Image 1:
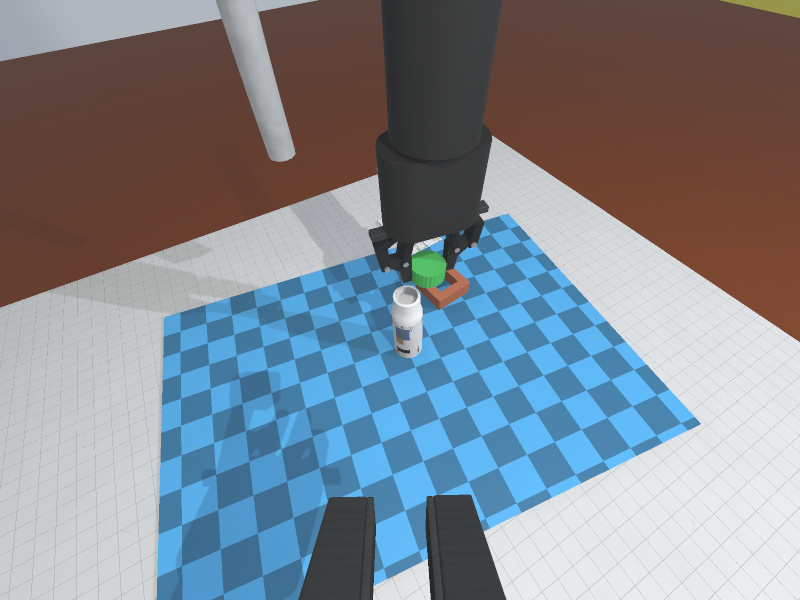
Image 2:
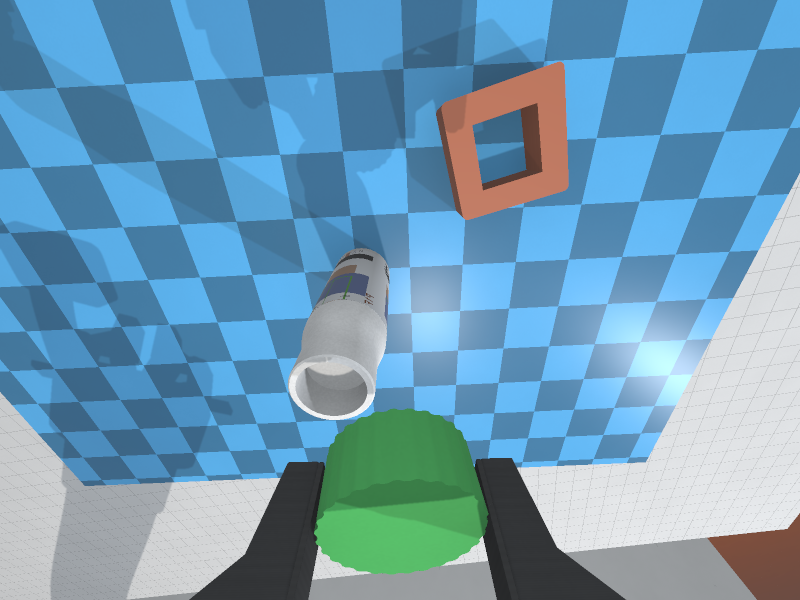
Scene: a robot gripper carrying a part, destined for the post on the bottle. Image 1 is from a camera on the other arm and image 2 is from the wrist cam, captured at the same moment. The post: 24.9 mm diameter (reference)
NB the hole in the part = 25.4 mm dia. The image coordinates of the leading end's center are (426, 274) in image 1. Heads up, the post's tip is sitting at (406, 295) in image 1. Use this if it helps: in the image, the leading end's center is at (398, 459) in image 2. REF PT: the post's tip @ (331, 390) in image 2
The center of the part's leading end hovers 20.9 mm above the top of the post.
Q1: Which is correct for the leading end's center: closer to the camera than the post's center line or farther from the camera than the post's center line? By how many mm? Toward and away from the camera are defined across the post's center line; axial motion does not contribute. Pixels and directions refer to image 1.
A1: farther, 6.4 mm
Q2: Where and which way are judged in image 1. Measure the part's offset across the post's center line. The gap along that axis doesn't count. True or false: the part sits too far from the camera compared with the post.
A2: True
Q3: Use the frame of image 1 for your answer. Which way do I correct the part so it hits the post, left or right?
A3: left
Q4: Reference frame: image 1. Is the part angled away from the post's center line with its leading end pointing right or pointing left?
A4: left
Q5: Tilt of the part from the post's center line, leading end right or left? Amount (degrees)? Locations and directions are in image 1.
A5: left, 3°
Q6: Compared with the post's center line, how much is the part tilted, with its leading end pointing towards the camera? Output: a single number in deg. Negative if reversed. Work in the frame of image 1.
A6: +1
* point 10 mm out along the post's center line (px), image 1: (406, 288)
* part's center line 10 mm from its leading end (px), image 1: (427, 266)
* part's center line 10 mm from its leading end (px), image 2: (401, 508)
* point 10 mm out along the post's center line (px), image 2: (323, 419)
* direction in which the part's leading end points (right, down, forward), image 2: [-0.07, -0.45, 0.89]
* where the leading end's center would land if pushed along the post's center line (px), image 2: (397, 390)
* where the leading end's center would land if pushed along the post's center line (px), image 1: (426, 290)
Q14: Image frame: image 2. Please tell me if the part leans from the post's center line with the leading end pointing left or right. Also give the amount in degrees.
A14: left, 3°
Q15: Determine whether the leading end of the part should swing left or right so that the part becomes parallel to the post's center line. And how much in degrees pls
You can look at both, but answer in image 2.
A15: right, 3°
